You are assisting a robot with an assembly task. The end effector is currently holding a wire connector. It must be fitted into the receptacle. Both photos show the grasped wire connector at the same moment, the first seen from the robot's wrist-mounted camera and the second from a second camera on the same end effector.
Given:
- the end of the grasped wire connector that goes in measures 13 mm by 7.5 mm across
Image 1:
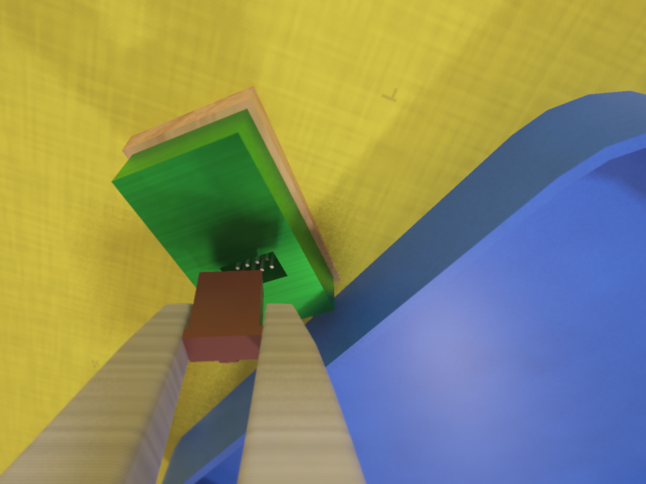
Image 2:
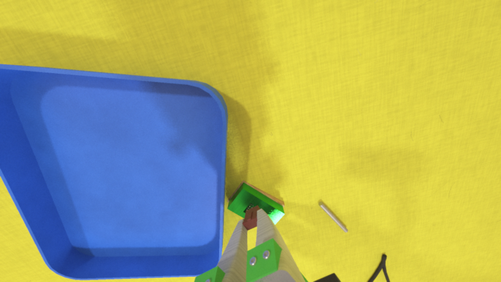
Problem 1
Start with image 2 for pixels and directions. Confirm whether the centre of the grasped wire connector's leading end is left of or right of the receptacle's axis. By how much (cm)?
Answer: right, 0.4 cm
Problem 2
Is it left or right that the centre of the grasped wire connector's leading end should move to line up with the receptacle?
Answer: left
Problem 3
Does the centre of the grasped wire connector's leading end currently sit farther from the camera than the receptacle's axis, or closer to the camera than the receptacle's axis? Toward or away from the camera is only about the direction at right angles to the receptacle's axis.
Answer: closer
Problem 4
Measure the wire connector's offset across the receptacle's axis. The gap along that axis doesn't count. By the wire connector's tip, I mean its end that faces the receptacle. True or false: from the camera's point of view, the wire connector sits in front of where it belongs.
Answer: True
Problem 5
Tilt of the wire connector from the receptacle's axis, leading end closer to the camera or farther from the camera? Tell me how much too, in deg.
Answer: farther, 1°
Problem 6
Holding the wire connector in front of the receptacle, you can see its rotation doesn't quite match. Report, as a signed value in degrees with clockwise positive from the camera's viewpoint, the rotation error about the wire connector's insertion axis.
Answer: +23 degrees
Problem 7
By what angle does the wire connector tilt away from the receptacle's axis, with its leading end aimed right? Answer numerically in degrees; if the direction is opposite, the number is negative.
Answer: 6
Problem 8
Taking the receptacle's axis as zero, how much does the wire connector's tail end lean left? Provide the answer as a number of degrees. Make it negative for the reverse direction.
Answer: 6
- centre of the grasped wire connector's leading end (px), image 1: (232, 282)
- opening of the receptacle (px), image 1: (253, 272)
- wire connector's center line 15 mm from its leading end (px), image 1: (226, 340)
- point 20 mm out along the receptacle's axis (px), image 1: (240, 343)
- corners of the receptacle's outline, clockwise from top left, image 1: (219, 268), (273, 251), (287, 276), (236, 291)
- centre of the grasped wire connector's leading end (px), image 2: (253, 210)
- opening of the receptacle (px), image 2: (250, 209)
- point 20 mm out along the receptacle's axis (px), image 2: (249, 225)
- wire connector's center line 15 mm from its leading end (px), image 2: (252, 222)
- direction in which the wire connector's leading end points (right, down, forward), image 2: [0.12, -0.26, 0.96]
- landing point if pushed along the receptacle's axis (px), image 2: (253, 207)
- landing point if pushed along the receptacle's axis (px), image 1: (235, 269)
